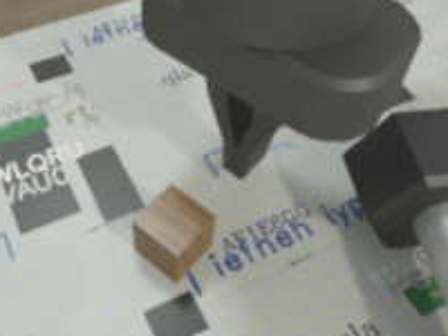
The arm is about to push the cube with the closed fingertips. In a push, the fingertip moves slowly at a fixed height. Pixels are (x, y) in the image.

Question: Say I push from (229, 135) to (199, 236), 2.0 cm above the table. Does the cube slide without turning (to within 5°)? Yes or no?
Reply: No
